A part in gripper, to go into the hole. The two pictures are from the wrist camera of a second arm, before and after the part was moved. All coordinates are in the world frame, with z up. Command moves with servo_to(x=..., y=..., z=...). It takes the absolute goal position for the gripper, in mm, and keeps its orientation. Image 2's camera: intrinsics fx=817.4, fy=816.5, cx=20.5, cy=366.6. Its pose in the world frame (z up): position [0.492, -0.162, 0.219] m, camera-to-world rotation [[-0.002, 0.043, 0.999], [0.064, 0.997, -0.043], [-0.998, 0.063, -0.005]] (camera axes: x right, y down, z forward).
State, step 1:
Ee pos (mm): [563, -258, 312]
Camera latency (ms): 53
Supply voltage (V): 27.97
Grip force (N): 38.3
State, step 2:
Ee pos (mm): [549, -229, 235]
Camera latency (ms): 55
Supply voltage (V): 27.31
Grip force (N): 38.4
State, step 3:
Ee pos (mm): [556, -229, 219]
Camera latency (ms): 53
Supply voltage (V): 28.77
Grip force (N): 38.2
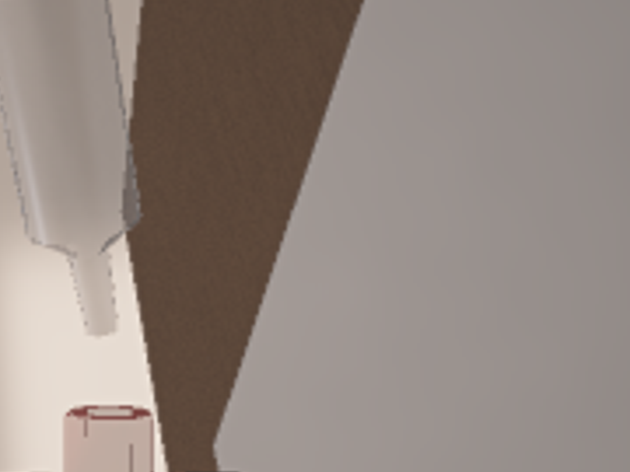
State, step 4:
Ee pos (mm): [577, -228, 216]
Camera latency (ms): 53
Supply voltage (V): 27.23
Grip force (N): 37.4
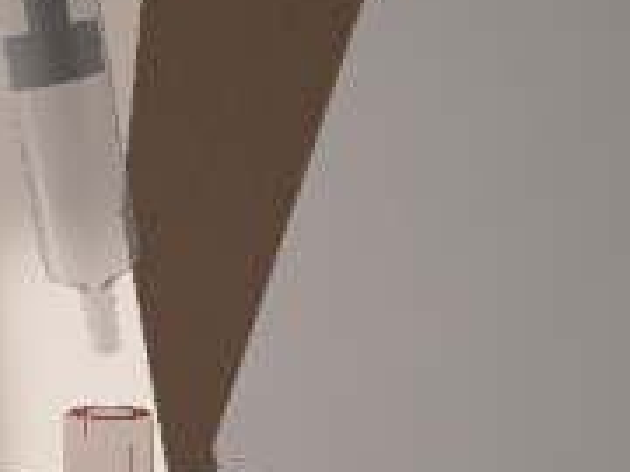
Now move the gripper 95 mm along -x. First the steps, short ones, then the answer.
Now at [577, -228, 216]
Move by [-95, 0, 0]
x: 577 - 95 = 482
y: -228 + 0 = -228
z: 216 + 0 = 216
Final answer: servo_to(x=482, y=-228, z=216)
